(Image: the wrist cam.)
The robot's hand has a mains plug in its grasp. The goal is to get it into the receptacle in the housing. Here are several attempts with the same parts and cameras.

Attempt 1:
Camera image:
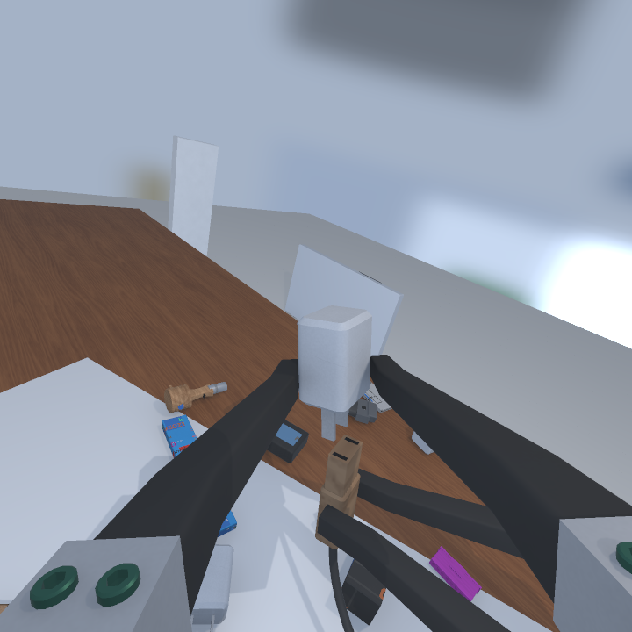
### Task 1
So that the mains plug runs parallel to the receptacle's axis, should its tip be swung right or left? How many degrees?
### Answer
6° left
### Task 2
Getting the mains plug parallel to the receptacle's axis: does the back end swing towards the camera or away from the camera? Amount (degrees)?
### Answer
3° towards
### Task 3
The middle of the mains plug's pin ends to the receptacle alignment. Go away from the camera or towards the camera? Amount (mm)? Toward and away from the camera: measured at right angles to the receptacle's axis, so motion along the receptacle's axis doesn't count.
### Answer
0.2 mm towards
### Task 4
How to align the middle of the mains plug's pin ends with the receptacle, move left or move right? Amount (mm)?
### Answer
5.9 mm right

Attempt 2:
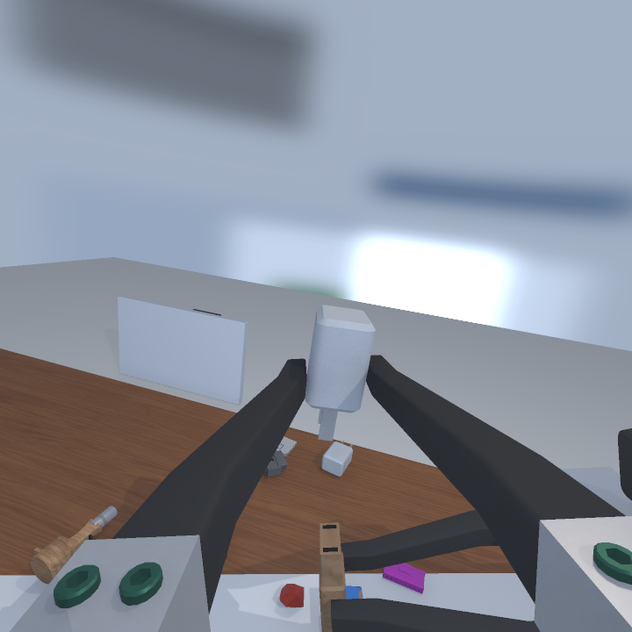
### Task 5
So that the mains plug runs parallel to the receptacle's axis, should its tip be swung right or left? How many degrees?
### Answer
11° right
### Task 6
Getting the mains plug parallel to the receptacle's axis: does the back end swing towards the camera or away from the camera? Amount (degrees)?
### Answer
0°
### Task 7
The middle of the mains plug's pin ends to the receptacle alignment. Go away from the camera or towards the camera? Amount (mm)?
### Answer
4.3 mm towards

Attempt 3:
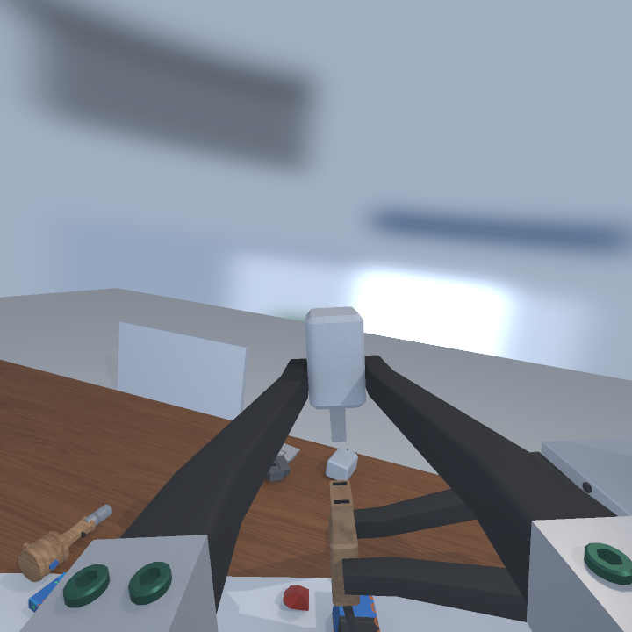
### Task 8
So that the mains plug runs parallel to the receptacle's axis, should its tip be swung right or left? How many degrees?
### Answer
0°
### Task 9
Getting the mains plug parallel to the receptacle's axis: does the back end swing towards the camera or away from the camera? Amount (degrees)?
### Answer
0°
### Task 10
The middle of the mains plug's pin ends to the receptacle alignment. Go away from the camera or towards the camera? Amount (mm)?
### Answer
0.0 mm
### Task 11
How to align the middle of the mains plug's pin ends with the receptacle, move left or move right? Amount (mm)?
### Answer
0.0 mm

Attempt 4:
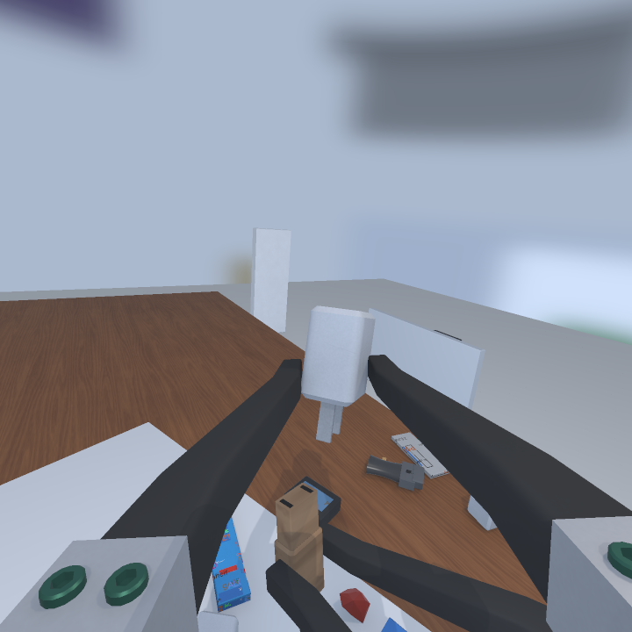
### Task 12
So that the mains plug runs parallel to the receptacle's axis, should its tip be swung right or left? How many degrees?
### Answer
10° right
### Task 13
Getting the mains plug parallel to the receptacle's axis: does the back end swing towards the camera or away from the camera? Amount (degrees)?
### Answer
7° towards
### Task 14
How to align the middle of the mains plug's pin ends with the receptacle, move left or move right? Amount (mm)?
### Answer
14.9 mm left

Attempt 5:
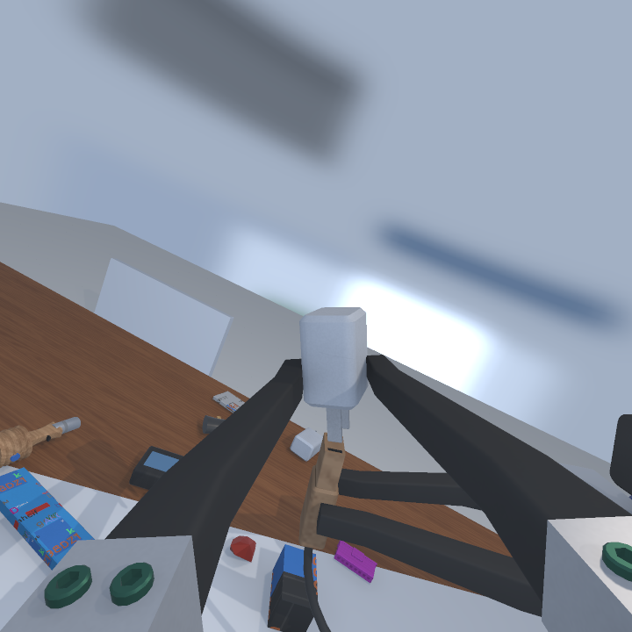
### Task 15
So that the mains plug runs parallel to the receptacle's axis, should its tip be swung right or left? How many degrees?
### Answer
15° left
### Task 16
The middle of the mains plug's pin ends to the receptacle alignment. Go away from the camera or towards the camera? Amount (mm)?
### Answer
10.2 mm away

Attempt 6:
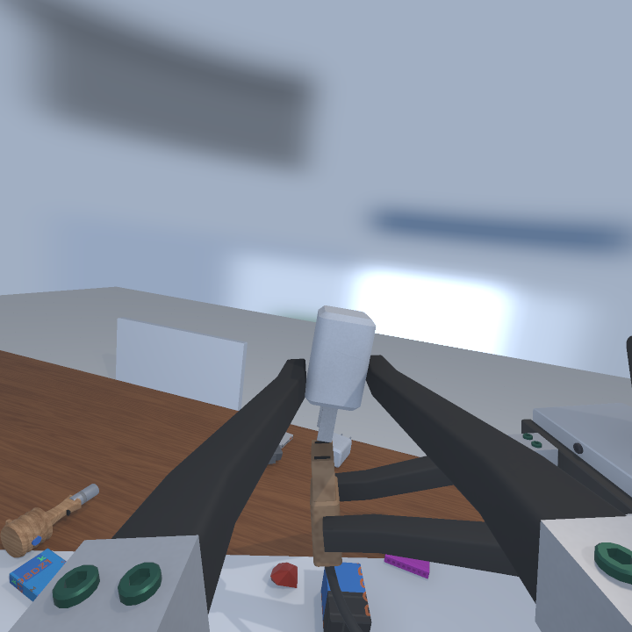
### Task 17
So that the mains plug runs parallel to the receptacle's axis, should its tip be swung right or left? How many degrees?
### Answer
13° right
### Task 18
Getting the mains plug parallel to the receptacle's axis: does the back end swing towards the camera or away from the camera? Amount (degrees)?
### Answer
1° towards
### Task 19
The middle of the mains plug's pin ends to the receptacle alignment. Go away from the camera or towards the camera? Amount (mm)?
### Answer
1.5 mm towards
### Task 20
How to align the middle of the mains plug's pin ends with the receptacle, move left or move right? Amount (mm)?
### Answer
1.1 mm left

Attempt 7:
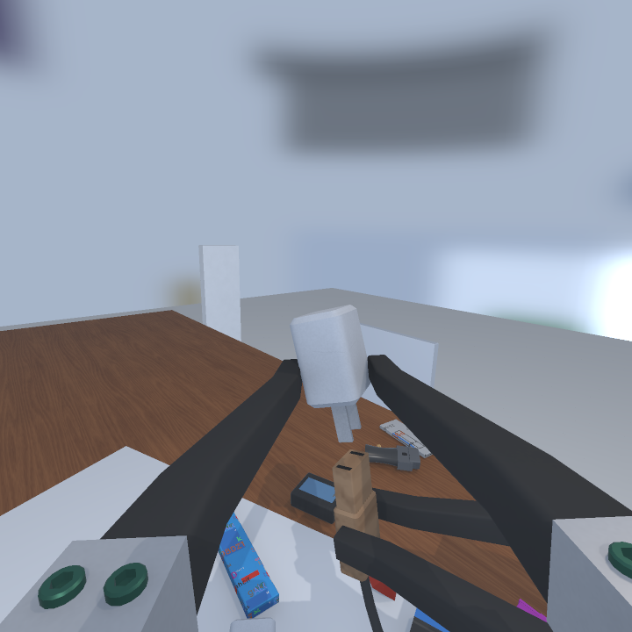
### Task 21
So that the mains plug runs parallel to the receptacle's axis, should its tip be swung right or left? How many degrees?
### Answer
6° left
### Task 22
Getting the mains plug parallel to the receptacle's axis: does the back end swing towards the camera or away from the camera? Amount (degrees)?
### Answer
3° towards
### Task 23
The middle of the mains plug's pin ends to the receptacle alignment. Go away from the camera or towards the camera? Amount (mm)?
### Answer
2.0 mm away
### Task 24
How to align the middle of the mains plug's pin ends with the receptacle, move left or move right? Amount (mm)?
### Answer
1.2 mm left

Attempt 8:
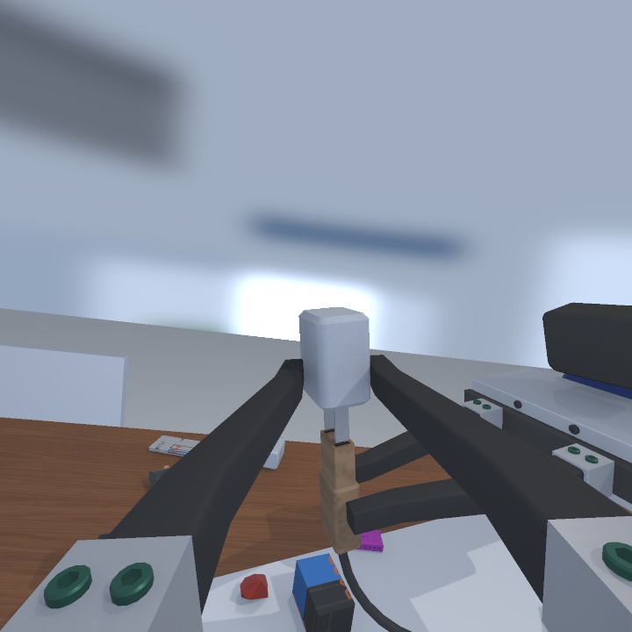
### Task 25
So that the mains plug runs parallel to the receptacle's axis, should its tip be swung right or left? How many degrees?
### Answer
0°
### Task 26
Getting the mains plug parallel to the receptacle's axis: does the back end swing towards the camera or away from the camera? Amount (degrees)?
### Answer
0°
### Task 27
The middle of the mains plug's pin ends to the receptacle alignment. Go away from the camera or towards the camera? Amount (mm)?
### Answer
0.1 mm towards
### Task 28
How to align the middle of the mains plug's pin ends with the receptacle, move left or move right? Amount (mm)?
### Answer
0.0 mm
